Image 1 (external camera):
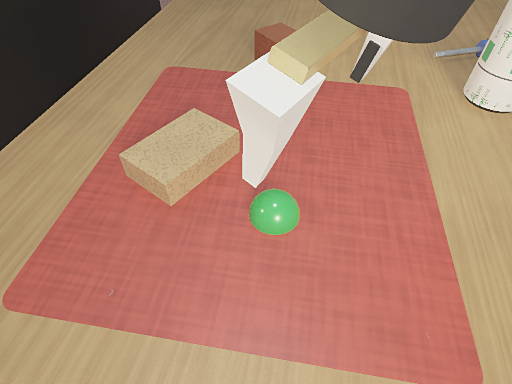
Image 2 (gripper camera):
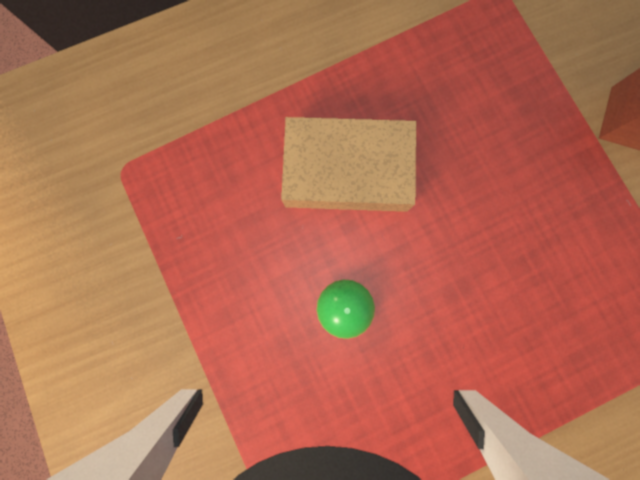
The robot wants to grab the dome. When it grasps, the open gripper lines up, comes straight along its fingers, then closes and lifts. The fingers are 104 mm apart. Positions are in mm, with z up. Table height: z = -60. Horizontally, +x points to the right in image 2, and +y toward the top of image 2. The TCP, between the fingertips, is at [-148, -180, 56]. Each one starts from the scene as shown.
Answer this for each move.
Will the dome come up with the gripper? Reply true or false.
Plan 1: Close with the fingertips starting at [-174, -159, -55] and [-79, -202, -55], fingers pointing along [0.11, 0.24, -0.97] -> false
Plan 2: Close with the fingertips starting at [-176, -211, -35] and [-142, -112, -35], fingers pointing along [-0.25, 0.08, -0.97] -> false
